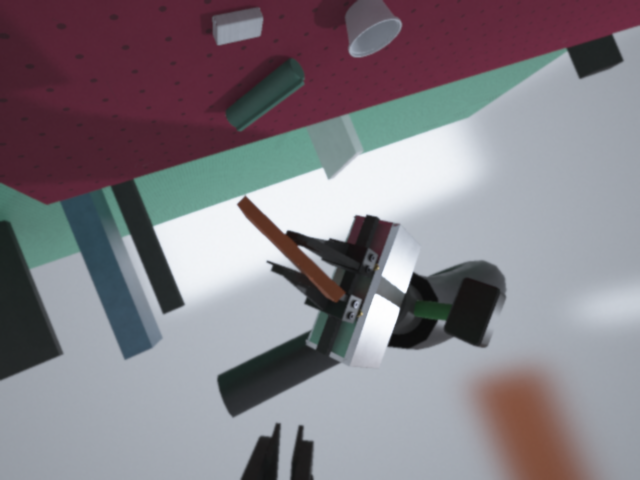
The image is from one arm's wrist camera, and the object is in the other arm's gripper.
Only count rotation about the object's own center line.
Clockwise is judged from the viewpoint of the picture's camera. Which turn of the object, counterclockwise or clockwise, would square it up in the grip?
Counterclockwise

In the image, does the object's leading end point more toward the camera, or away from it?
Toward
